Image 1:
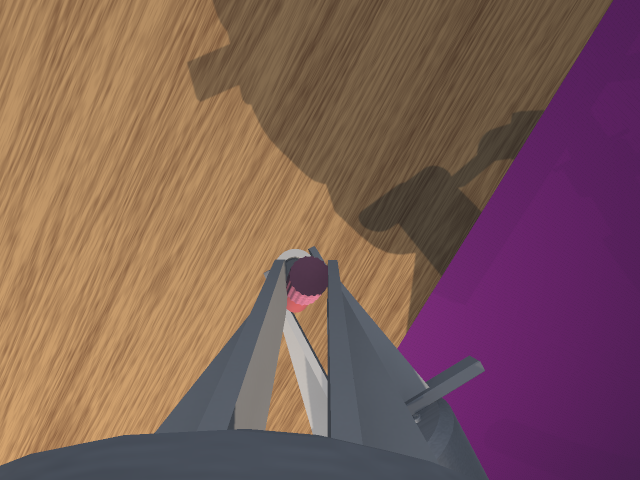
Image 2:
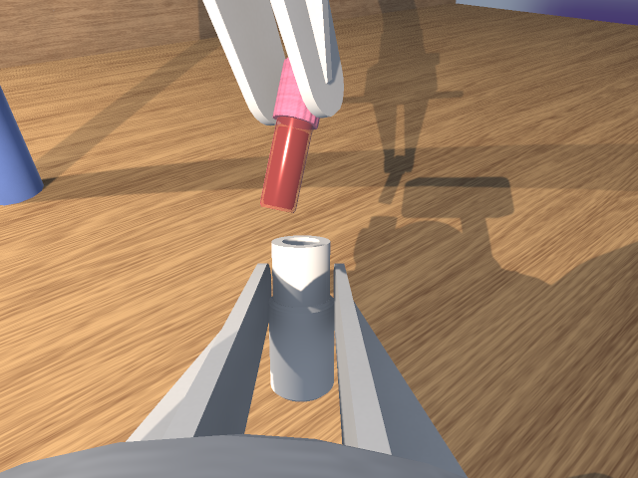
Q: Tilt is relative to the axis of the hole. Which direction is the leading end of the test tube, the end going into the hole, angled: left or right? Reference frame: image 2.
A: left
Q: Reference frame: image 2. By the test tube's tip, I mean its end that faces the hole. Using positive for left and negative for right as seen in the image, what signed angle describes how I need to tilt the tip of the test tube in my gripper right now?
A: -13°
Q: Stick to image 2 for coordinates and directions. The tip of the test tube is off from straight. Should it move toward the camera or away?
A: away
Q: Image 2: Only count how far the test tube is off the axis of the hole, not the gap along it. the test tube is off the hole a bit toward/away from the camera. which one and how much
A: toward, 10.6 mm
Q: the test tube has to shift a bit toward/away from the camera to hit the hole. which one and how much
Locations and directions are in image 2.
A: away, 10.6 mm
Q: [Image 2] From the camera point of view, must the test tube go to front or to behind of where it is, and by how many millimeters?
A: To behind, 10.6 mm
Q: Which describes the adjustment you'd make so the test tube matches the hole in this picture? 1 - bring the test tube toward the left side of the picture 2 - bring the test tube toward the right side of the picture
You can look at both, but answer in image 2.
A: 2
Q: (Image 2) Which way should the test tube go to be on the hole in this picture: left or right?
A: right
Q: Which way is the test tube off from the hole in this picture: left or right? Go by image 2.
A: left
